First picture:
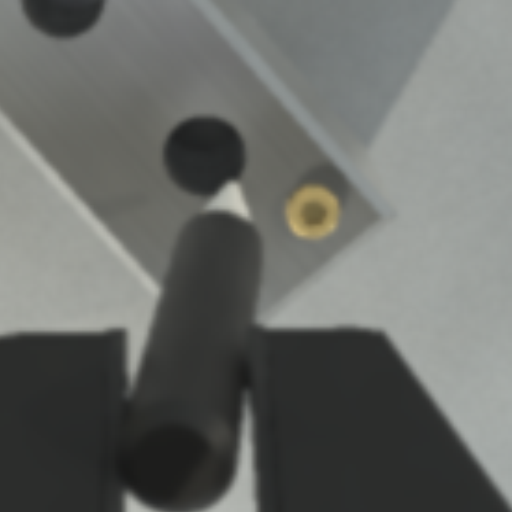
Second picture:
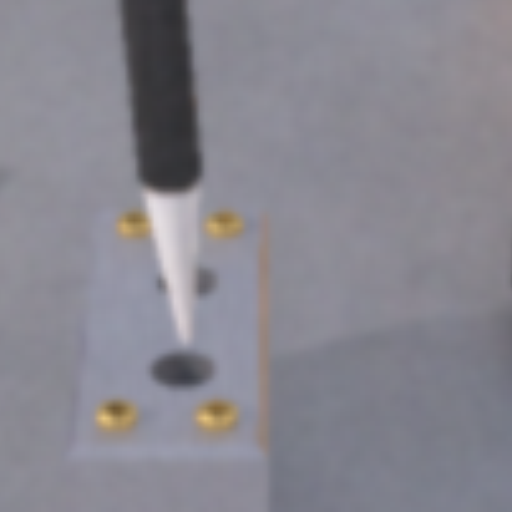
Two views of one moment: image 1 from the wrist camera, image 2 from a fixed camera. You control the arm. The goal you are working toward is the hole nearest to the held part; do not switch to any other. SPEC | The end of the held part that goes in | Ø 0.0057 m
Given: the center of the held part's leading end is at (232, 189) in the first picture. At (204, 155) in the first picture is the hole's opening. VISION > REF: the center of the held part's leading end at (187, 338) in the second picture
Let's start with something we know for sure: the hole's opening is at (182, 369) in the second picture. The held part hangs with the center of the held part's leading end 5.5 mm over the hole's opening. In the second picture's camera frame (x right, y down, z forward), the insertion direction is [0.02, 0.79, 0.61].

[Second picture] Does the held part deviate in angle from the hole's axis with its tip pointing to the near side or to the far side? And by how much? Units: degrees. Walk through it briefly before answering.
If it were straight, the held part would be seen about 58° from end-on
It's seen about 61° from end-on
Its tail end leans 61 - 58 = 3° to the far side, so its tip points to the near side
Answer: Near side, 3 degrees
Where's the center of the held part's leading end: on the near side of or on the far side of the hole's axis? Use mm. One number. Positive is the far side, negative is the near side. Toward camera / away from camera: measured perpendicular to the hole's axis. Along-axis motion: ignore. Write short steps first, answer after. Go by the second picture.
The second picture: tip at (187, 338), hole at (182, 369)
The first picture: tip at (232, 189), hole at (204, 155)
Let g be the gap along the axis, d the offset away from the second picture's camera, and s the offset to the right in the second picture
s ≈ 0.5 mm
In the second picture it looks 3.2 mm out along the axis: 0.84 g + 0.54 d = 3.2
In the first picture it looks 2.9 mm out along the axis: 0.22 g - 0.75 d - 0.62 s = 2.9
Solving: g = 5.5 mm, d = -2.7 mm
Answer: -2.7
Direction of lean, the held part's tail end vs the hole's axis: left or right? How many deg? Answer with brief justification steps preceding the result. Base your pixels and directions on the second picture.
Tip at (187, 338)
30 mm back along its center line: (159, 67)
If it were straight, that would be at (180, 72)
The difference has a component of 20.6 px left
At about 10.36 px/mm, that's 20.6 / 10.36 = 2.0 mm
Its tail end leans asin(2.0 / 30) = 4° that way, so its tip points right
Answer: Left, 4 degrees
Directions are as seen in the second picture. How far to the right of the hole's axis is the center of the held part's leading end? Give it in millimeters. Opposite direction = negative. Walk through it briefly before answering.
Tip at (187, 338), hole at (182, 369)
Gap along the axis ≈ 5.5 mm
Pushed straight in, it lands at (188, 383)
Its miss has a component of 4.9 px right
Scale that way ≈ 9.48 px/mm
Offset = 4.9 / 9.48 = 0.5 mm
Answer: +0.5
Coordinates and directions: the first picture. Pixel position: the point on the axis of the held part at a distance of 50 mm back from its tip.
(185, 410)
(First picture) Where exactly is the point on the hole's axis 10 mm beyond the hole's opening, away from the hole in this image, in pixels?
(206, 183)
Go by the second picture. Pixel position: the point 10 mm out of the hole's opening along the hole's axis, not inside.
(180, 288)
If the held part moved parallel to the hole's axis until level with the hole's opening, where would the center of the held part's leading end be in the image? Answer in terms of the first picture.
(230, 173)
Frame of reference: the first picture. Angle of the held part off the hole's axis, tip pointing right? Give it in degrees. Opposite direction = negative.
+5
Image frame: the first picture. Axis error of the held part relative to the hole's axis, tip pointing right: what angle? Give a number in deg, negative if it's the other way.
+5
